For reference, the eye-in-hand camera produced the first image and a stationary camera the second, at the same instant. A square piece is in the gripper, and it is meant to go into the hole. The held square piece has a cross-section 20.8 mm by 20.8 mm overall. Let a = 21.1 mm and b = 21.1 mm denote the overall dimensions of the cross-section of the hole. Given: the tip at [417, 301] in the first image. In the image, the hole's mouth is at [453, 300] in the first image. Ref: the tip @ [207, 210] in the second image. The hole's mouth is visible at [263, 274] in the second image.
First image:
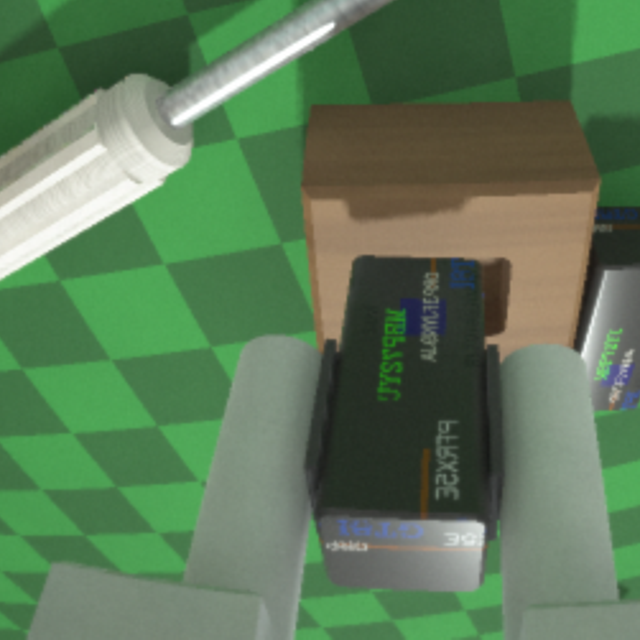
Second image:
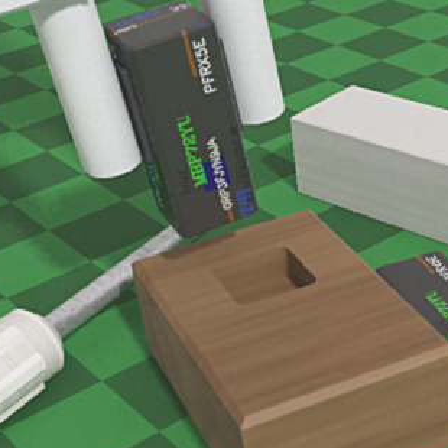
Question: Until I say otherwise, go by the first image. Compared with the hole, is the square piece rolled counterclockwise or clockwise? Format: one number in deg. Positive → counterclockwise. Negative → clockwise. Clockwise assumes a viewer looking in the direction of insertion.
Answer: 0

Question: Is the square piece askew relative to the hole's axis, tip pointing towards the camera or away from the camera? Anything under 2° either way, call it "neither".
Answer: neither

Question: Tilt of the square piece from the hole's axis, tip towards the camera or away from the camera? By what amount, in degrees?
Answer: 1° away

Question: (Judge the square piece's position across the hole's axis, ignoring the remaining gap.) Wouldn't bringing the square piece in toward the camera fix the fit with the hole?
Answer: No

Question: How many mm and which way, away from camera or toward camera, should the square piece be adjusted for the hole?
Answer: 14.5 mm away from the camera.

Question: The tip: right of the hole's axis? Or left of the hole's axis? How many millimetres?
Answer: 6.2 mm left

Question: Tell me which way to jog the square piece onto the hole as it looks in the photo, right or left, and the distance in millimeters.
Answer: Right, 6.2 millimeters

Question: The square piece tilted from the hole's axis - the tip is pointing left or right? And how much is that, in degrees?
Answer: 5° right

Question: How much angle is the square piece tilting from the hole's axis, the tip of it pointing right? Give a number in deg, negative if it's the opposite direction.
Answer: 5

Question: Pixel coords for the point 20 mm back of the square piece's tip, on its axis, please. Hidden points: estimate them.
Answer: [412, 393]

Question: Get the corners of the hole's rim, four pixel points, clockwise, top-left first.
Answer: [396, 260], [512, 257], [505, 335], [398, 339]

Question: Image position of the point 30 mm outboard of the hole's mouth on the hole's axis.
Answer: [468, 426]

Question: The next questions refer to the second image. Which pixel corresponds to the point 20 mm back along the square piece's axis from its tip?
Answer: [188, 137]

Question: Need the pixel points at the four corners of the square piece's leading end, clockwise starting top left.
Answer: [159, 209], [229, 182], [258, 211], [185, 240]

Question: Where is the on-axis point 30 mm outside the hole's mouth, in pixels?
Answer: [248, 164]

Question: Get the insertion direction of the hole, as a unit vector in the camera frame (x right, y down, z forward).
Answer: [0.07, 0.81, 0.58]

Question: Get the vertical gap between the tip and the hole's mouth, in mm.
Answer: 14.0

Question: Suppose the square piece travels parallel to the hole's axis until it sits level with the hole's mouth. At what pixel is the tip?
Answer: [215, 258]

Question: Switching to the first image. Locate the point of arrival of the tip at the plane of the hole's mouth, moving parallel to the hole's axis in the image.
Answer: [414, 246]
